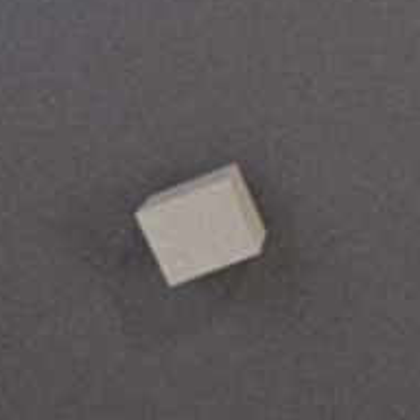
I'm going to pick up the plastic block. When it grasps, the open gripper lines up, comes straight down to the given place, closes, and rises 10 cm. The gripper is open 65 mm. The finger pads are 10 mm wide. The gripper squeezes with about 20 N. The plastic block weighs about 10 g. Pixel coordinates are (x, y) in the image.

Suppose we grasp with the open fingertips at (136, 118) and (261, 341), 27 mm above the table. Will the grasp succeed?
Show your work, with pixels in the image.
Way in: clear.
Between the pads: nothing. They close 6 mm short of it.
Answer: No.
